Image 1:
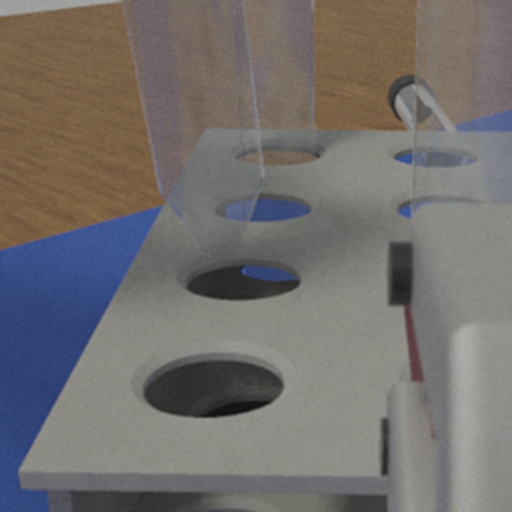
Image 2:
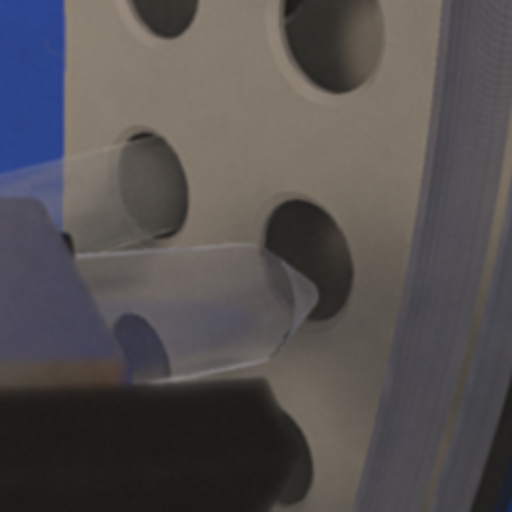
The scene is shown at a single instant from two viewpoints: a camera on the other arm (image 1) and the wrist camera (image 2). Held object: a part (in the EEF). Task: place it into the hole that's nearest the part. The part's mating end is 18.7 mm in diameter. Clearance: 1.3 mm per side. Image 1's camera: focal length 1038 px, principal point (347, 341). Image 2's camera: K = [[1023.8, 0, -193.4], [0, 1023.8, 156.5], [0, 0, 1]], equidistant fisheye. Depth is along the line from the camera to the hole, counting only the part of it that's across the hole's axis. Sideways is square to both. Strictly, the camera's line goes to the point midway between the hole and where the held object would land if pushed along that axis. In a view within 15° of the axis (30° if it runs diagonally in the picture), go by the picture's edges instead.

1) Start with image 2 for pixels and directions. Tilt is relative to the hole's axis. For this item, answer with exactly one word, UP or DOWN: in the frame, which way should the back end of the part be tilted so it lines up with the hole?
DOWN

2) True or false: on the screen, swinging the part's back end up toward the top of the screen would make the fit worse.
True

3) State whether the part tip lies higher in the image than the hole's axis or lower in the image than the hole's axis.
lower

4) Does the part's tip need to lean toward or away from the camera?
It needs to lean toward the camera.

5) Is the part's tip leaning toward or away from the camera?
It's leaning away from the camera.
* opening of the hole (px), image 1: (243, 273)
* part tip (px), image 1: (223, 257)
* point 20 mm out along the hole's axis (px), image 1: (238, 168)
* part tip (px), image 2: (306, 295)
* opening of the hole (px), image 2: (299, 263)
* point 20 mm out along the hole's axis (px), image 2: (215, 297)
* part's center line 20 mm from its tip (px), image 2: (233, 305)
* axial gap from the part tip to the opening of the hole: 2 mm
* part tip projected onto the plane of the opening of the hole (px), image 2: (313, 292)
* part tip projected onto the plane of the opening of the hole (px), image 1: (224, 265)

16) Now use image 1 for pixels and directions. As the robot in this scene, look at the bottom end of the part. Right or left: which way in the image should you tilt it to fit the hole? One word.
left

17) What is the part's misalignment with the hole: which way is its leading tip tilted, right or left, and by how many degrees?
Right, 5 degrees
